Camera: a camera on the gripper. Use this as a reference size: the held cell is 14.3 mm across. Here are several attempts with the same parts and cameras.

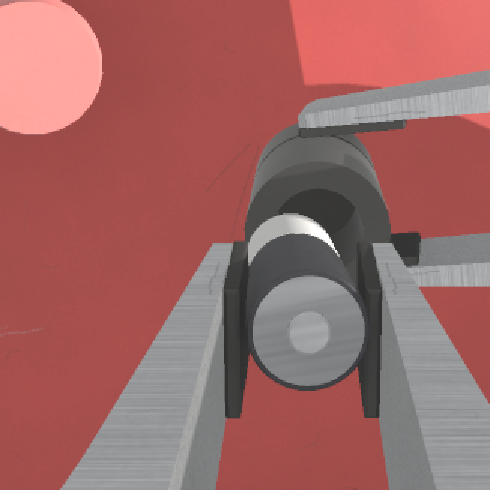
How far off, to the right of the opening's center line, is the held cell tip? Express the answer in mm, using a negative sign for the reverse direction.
-4.6

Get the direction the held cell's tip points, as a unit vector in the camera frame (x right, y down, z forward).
[-0.07, -0.12, 0.99]

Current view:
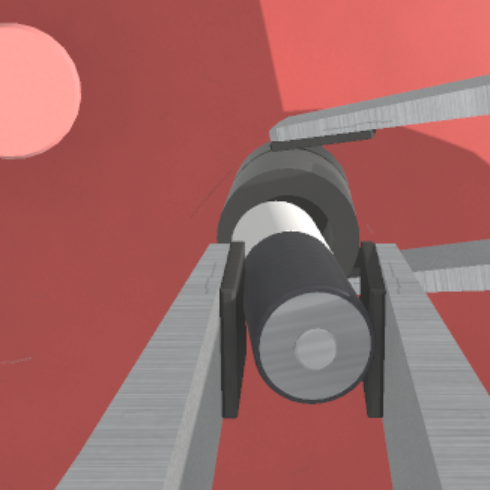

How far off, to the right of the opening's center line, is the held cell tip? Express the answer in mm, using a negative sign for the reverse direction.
-1.9

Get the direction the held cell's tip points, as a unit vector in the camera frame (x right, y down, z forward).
[-0.13, -0.20, 0.97]

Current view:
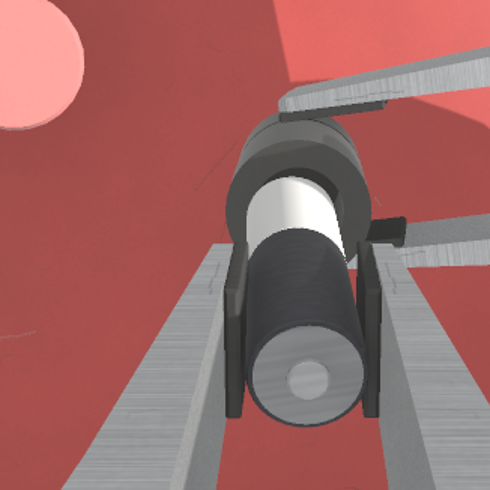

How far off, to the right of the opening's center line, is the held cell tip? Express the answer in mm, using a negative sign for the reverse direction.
-1.2

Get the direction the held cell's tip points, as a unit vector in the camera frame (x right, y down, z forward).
[-0.06, -0.35, 0.93]

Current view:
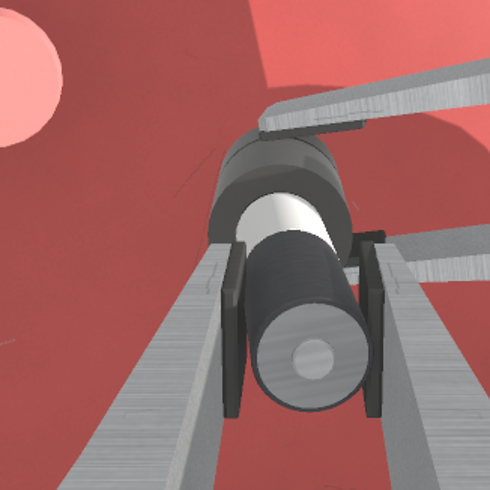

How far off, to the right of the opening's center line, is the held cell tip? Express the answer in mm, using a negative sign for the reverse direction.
0.0

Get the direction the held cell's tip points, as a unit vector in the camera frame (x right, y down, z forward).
[-0.11, -0.25, 0.96]

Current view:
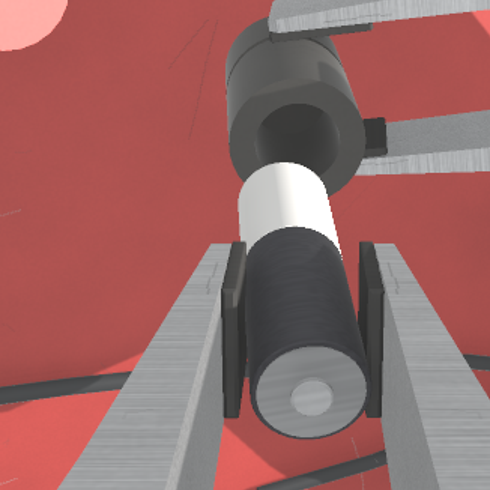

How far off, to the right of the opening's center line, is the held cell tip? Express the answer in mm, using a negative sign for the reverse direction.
-4.2

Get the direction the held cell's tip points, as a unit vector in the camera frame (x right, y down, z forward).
[-0.10, -0.44, 0.89]

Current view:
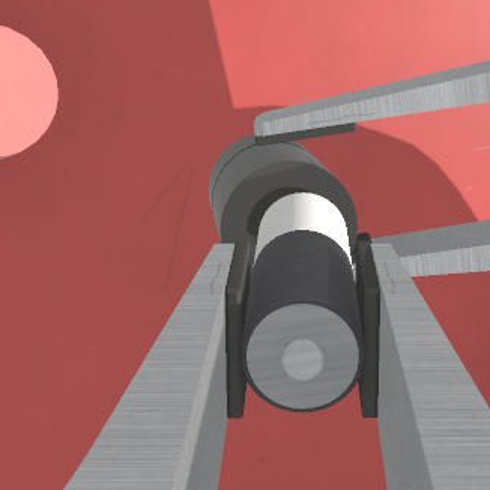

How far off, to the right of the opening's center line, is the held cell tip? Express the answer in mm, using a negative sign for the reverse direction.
-0.1

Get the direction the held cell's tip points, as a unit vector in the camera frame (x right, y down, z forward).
[-0.01, -0.25, 0.97]

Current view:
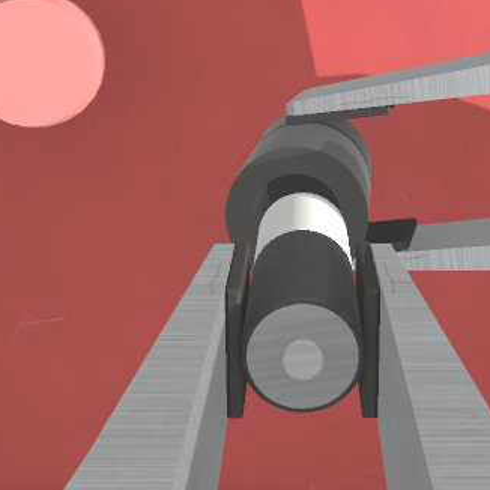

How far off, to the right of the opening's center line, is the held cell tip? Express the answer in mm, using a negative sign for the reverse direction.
1.8

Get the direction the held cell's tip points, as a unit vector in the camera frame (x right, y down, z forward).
[-0.01, -0.25, 0.97]

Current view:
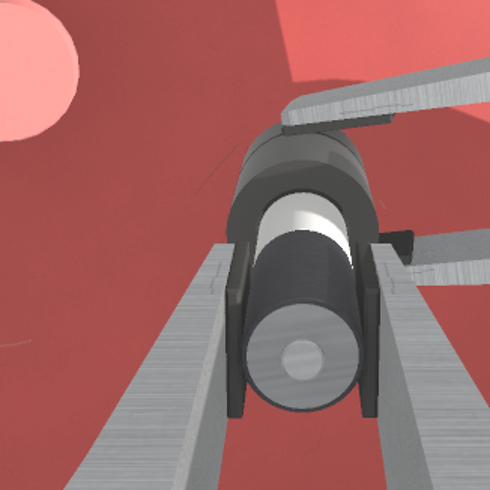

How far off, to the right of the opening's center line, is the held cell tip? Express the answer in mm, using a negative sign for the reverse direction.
0.0

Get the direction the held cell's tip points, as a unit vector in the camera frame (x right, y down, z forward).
[-0.01, -0.25, 0.97]
